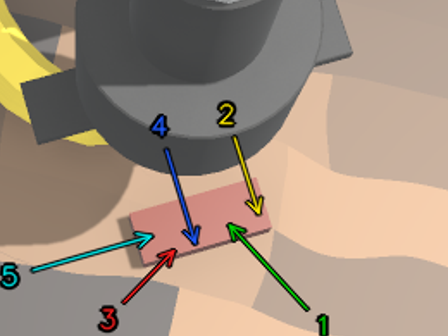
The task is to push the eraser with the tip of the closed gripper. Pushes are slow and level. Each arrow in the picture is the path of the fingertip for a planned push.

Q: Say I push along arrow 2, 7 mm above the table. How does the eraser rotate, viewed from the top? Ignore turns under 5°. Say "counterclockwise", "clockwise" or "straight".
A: clockwise
